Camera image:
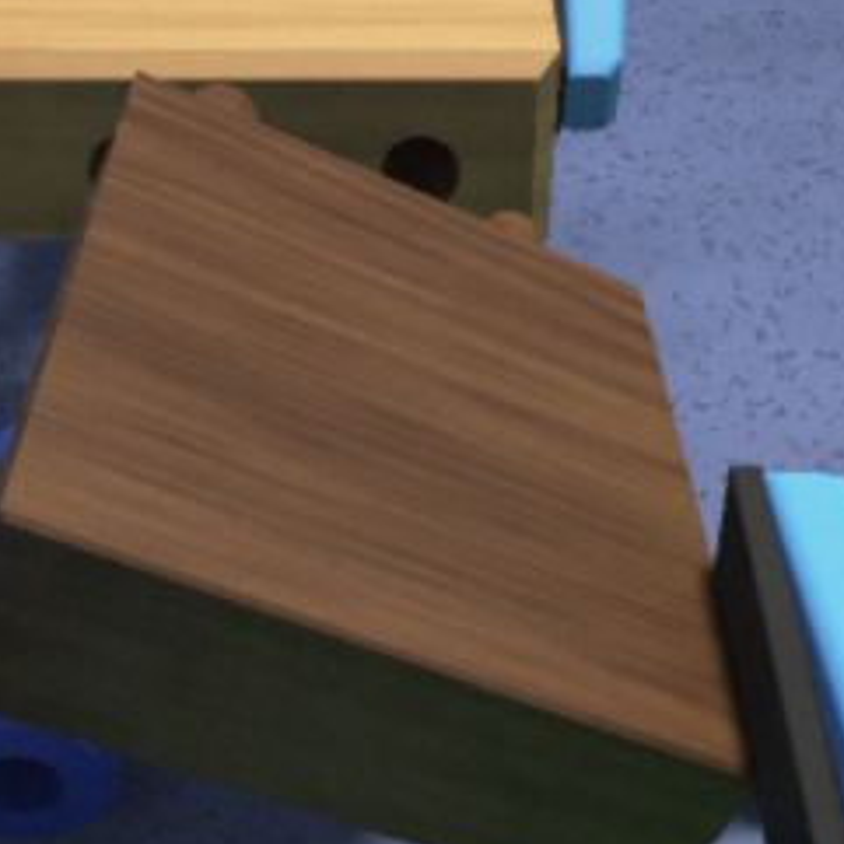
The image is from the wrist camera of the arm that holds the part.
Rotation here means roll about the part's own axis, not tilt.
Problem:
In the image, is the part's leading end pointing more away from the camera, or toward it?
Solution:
away
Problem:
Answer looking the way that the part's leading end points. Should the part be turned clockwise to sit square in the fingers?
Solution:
no
